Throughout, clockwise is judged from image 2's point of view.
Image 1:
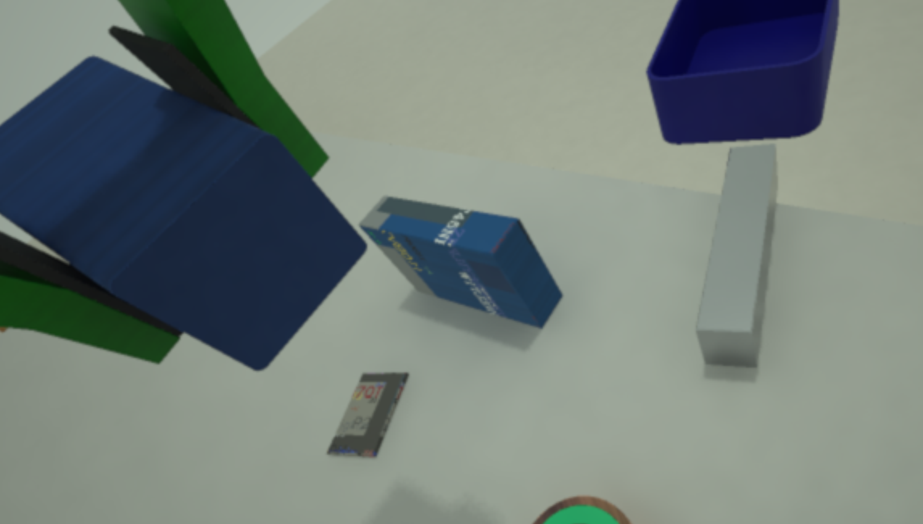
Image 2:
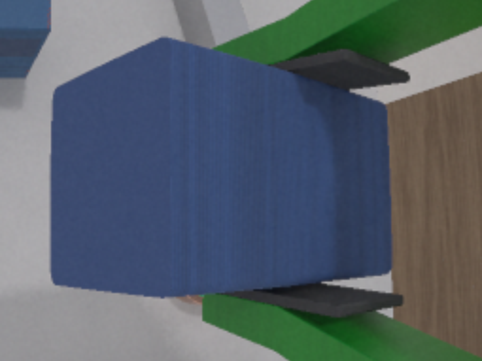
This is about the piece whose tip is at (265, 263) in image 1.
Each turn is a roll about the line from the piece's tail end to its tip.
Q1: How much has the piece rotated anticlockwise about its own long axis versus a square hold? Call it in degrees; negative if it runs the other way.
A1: 4

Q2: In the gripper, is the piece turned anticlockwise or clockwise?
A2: anticlockwise
